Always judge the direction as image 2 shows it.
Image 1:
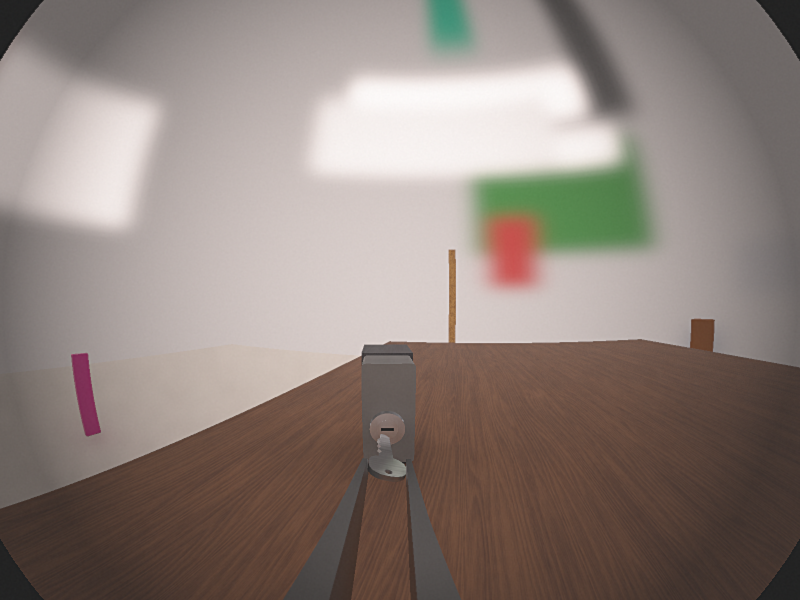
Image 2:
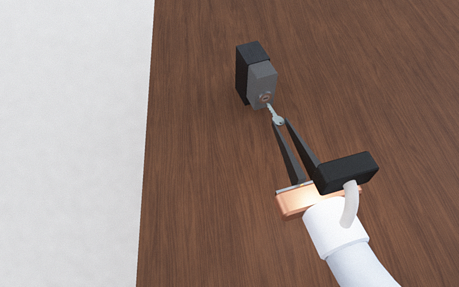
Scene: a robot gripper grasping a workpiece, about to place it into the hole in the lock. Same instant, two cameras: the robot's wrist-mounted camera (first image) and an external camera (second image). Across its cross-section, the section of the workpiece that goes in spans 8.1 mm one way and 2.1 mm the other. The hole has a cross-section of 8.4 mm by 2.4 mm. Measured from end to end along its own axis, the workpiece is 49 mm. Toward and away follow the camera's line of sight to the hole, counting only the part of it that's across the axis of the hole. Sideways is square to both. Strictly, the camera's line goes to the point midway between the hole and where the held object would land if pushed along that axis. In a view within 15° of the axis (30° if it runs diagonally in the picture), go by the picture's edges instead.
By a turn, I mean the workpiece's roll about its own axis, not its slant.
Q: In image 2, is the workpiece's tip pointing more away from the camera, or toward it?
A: Away

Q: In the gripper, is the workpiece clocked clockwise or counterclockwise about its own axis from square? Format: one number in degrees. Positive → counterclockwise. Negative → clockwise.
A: -15
